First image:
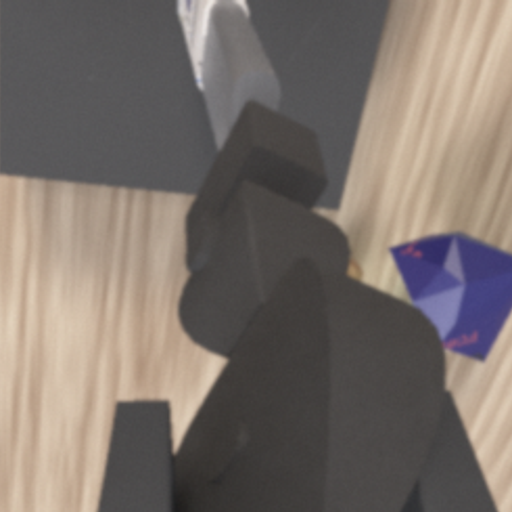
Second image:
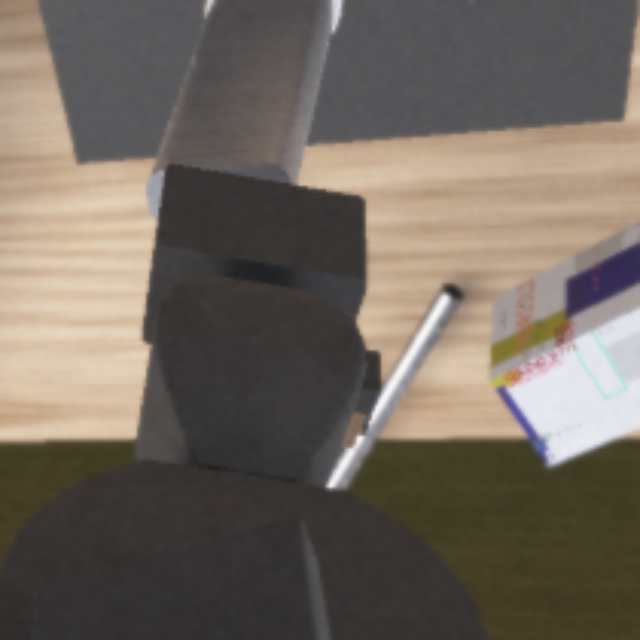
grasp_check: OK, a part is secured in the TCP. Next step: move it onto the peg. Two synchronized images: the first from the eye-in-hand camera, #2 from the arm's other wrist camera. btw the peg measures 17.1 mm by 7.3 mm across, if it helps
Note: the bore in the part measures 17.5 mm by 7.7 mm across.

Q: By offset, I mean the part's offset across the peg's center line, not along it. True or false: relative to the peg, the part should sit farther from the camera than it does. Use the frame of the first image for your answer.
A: False

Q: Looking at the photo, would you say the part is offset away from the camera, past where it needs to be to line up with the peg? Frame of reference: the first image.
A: Yes

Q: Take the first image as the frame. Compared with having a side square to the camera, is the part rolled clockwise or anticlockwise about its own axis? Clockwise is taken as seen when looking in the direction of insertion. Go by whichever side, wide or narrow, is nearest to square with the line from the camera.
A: Clockwise

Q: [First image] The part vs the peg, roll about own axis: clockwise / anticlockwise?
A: Clockwise

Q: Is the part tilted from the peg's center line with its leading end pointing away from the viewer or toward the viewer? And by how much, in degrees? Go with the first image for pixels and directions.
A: Toward, 4°

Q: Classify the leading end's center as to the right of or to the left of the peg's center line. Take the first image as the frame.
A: Left

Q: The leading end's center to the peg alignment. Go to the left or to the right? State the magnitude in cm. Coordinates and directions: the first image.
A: Right, 0.27 cm

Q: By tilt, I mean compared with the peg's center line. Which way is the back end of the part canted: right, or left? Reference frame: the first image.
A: It's canted left.

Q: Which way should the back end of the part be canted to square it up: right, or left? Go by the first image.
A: It should be canted right.
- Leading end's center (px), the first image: [248, 177]
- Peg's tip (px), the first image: [250, 128]
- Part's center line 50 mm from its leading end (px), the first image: [274, 382]
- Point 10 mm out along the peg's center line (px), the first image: [259, 152]
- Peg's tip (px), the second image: [218, 196]
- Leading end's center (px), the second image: [255, 228]
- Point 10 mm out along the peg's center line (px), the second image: [204, 246]
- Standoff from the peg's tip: 0.67 cm
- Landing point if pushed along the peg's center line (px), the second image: [264, 195]
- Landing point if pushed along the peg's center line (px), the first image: [243, 161]

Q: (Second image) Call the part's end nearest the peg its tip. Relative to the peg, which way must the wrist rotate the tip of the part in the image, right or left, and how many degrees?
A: Right, 6 degrees

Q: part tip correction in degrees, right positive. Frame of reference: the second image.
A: 6
